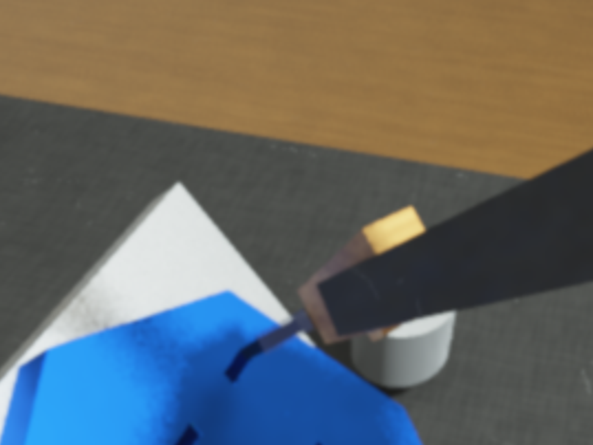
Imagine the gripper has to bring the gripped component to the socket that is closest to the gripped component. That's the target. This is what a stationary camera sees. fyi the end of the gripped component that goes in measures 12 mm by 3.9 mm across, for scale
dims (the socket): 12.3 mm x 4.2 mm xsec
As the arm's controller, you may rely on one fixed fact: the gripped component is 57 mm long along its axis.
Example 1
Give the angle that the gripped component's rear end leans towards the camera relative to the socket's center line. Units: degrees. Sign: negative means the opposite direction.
0.0
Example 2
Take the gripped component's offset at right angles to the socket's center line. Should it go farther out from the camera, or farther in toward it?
Farther out from the camera, 3 mm.
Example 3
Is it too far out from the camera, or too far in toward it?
Too far in toward the camera, 3 mm.
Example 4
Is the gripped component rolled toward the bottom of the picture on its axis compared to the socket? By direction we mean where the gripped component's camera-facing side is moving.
no
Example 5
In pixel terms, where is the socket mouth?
(238, 366)
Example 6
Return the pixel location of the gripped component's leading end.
(251, 350)
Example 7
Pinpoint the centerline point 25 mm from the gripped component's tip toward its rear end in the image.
(317, 314)
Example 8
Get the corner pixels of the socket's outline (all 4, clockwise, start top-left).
(241, 348), (251, 359), (234, 384), (224, 373)
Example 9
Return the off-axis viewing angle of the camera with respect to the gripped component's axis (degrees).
51.4°
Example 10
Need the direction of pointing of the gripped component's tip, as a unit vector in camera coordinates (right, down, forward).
[-0.67, 0.41, 0.62]
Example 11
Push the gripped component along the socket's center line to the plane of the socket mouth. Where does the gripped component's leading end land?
(227, 363)
